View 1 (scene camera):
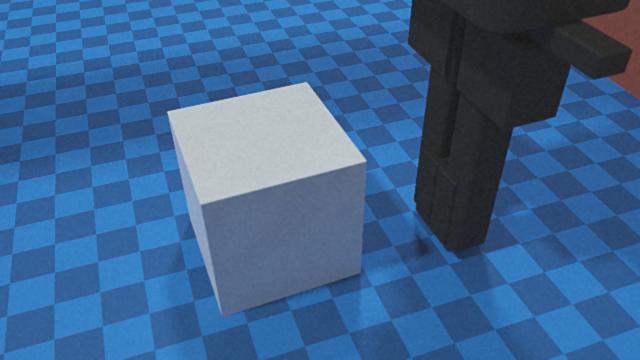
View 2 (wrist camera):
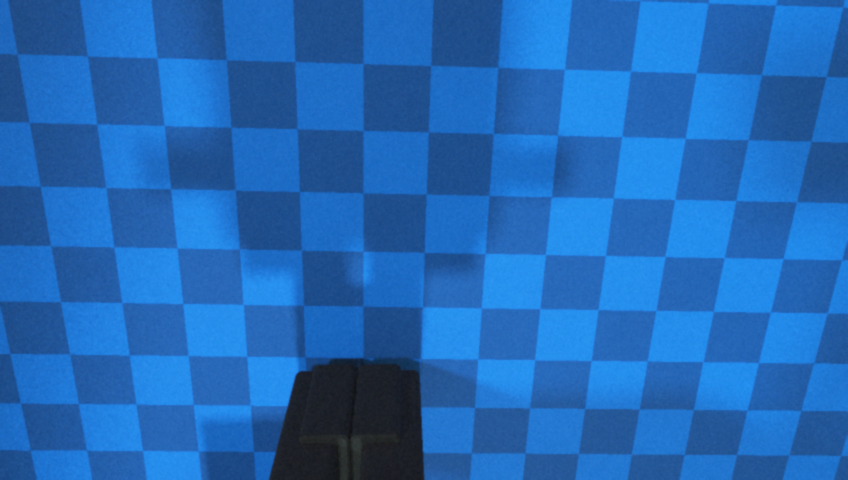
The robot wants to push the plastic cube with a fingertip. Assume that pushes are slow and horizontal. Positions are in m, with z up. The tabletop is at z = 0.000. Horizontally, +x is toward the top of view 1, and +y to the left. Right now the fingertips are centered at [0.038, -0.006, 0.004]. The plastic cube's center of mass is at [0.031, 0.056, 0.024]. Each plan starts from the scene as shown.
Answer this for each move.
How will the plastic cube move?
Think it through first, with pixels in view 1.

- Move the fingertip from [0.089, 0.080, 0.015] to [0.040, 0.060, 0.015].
Center of mass: [266, 194]
Path: [221, 116] to [259, 194]
The line of the push goes through the center of mass.
That leaves almost no lever to turn it.
Answer: It slides along with almost no turn.

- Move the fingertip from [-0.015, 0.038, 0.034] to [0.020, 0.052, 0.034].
Center of mass: [266, 194]
Path: [322, 284] to [274, 193]
The line of the push goes through the center of mass.
That leaves almost no lever to turn it.
Answer: It slides along with almost no turn.

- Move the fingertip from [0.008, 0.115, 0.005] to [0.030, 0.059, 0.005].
Center of mass: [266, 194]
Path: [79, 290] to [262, 237]
The line of the push goes through the center of mass.
That leaves almost no lever to turn it.
Answer: It slides along with almost no turn.

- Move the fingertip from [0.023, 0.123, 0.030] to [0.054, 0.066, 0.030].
Center of mass: [266, 194]
Path: [47, 198] to [242, 138]
Looking along the push, its line passes 0.024 m left of the center of mass.
Pushing on the left turns it clockwise.
Answer: It slides, and turns clockwise by about 40° (seen from above).

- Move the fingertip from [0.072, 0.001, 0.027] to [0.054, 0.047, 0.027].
Center of mass: [266, 194]
Path: [421, 115] to [297, 145]
Looking along the push, its line passes 0.017 m right of the center of mass.
Pushing on the right turns it counterclockwise.
Answer: It slides, and turns counterclockwise by about 10° (seen from above).

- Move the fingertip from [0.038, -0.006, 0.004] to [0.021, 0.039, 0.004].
Center of mass: [266, 194]
Path: [447, 220] to [319, 258]
Looking along the push, its line passes 0.016 m left of the center of mass.
Pushing on the left turns it clockwise.
Answer: It slides, and turns clockwise by about 15° (seen from above).
